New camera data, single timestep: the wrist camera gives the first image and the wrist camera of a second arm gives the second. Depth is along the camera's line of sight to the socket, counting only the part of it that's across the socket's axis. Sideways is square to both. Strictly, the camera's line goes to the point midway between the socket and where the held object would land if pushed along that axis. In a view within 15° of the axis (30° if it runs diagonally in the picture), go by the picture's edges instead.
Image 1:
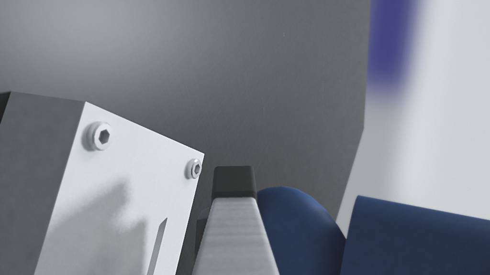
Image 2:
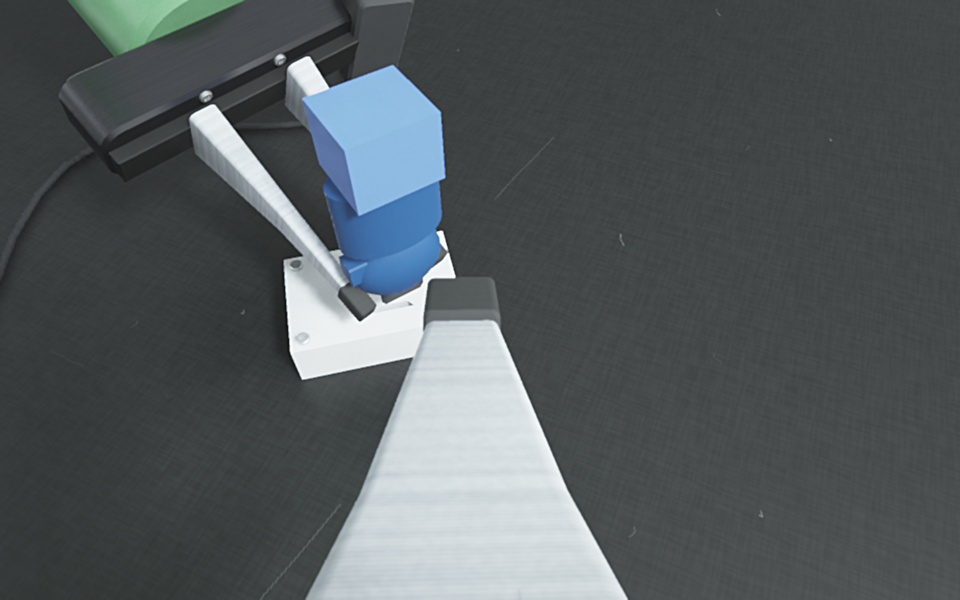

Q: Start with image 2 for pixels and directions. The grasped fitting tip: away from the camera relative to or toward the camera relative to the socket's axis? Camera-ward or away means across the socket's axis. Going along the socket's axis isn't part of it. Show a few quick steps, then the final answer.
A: Image 2: leading end at (402, 293), socket at (390, 306)
Image 1: leading end at (197, 241), socket at (155, 254)
Let g be the gap along the axis, d the offset away from image 2's camera, and s the offset to the right in image 2
s ≈ 5.9 mm
In image 2 it looks 4.4 mm out along the axis: 0.61 g + 0.79 d - 0.01 s = 4.4
In image 1 it looks 9.5 mm out along the axis: 0.86 g - 0.51 d - 0.09 s = 9.5
Solving: g = 10.3 mm, d = -2.3 mm
Answer: toward
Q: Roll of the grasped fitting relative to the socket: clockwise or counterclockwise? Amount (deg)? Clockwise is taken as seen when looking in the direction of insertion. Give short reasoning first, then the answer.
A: Across its leading end, its midline runs from (384, 302) to (419, 285)
Matched to the socket, that would run from (382, 297) to (421, 290)
So it's rolled about 20° counterclockwise
Answer: counterclockwise, 20°
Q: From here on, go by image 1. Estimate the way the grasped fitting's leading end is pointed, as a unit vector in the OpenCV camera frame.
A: [-0.91, -0.14, 0.39]
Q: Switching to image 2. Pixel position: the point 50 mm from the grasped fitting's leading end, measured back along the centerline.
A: (387, 207)
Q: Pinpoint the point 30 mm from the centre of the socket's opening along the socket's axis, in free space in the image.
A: (381, 261)
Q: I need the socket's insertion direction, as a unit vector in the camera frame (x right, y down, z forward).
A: [0.01, 0.61, 0.79]
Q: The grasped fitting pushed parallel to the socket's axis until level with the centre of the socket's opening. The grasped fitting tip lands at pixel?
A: (404, 308)
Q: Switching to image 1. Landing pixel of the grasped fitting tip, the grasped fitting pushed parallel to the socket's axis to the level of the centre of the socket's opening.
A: (165, 232)
